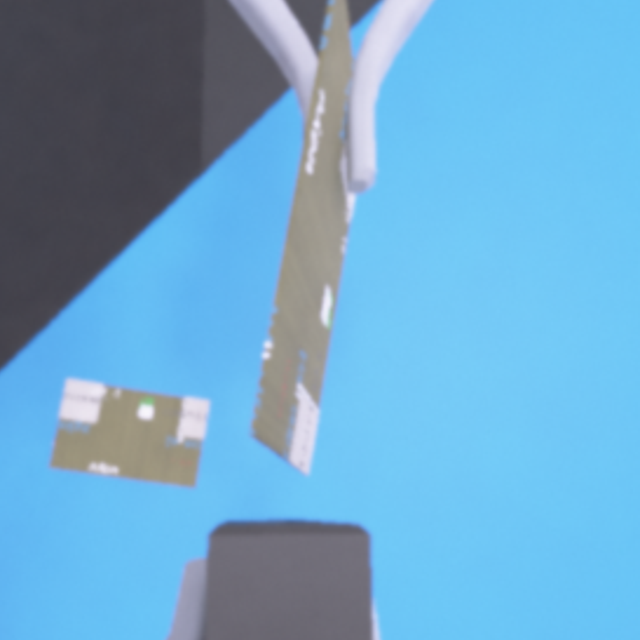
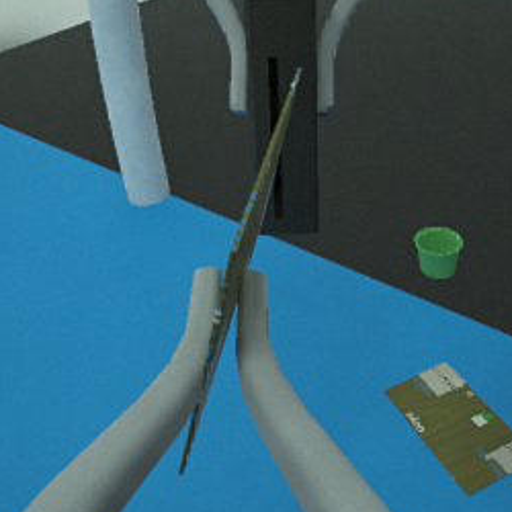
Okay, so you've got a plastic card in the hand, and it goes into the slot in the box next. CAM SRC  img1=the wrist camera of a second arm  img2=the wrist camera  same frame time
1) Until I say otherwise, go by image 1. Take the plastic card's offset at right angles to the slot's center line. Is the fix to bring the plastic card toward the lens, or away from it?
Away from the lens, 2.5 mm.
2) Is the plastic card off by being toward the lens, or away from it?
Toward the lens, 2.5 mm.
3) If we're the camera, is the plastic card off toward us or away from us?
toward us
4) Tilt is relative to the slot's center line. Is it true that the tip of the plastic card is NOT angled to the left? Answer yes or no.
no
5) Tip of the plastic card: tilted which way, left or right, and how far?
10° to the left
